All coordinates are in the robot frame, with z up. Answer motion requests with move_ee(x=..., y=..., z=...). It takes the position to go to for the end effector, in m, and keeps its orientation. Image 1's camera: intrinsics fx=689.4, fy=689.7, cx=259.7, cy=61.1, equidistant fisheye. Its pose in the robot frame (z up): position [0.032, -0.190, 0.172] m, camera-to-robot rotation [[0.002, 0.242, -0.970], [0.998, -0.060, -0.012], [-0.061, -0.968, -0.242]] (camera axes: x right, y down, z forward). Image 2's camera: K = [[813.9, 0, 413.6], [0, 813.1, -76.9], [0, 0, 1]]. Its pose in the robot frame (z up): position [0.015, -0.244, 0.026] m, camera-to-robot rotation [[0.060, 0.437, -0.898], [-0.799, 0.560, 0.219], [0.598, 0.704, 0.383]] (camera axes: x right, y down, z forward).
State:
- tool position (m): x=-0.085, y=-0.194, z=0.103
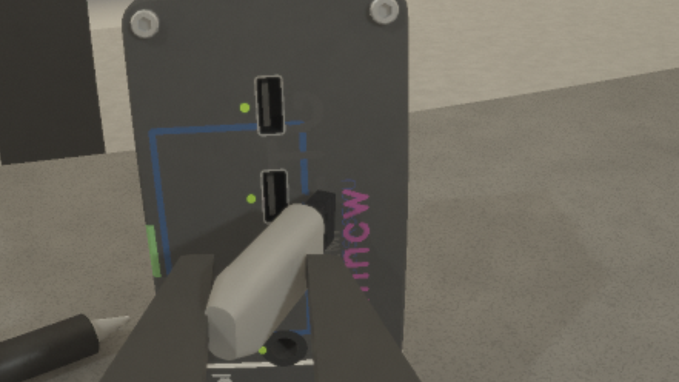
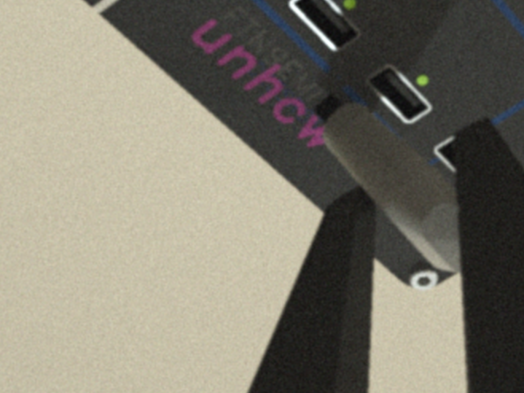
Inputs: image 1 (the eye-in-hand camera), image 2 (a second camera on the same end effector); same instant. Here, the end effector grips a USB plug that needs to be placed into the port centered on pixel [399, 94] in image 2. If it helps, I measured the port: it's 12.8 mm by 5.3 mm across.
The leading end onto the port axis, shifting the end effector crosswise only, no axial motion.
move_ee(x=-0.085, y=-0.205, z=0.107)
